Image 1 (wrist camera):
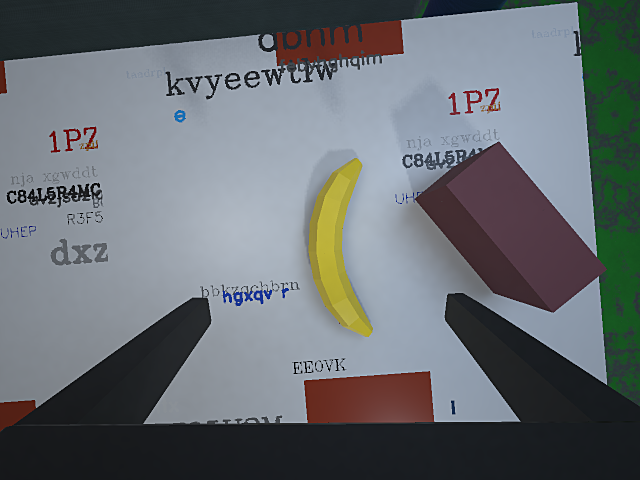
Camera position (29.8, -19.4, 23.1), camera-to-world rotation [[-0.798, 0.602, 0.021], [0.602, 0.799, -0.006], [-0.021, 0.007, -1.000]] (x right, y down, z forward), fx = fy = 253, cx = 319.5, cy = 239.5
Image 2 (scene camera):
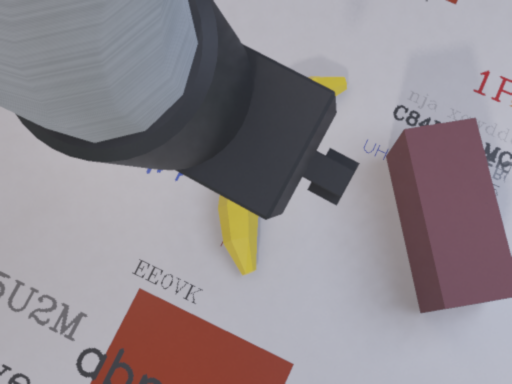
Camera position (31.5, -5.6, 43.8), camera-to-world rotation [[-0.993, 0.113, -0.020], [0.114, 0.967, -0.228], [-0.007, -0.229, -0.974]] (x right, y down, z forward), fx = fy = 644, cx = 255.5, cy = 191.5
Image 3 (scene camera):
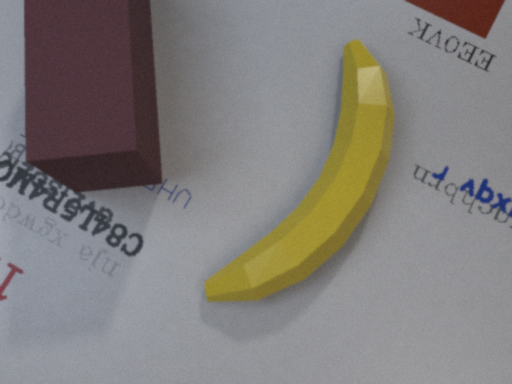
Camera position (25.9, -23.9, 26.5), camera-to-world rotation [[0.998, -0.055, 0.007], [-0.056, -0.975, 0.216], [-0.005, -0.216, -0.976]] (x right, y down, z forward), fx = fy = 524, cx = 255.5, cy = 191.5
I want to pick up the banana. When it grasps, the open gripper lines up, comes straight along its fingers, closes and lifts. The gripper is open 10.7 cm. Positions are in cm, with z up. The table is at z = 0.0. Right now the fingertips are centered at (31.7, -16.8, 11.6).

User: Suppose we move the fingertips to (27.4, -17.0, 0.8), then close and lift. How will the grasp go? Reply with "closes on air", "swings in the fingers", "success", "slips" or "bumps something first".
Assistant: success
